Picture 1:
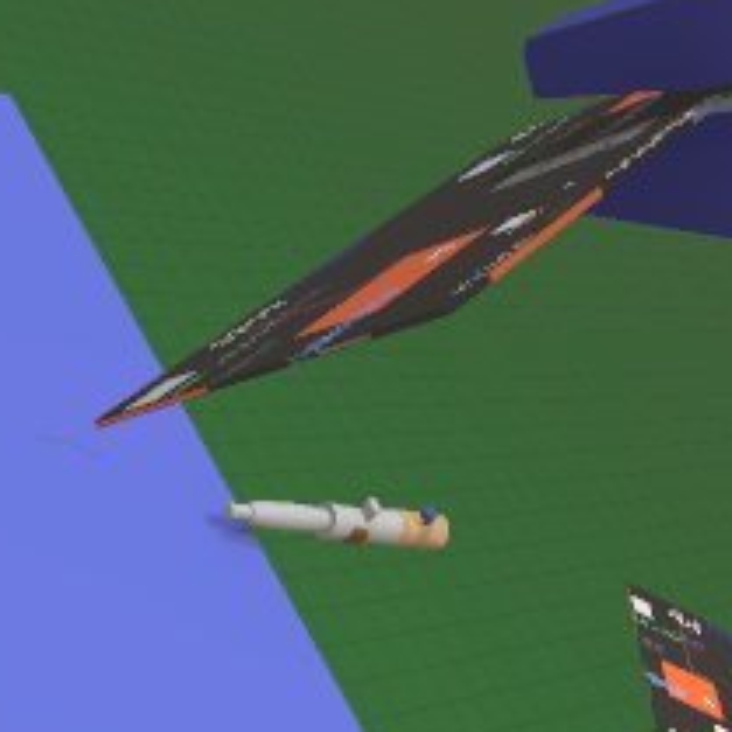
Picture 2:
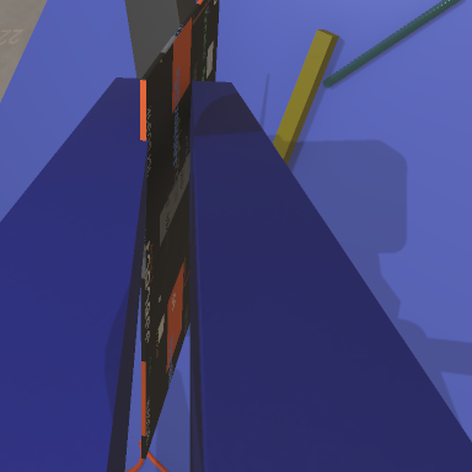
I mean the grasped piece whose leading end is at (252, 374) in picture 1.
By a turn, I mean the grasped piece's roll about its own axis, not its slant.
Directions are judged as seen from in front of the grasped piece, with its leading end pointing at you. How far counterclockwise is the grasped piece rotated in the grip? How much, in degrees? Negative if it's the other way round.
14
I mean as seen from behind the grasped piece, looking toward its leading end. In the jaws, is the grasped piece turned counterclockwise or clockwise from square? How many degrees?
14° clockwise
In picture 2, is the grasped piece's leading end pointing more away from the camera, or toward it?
away
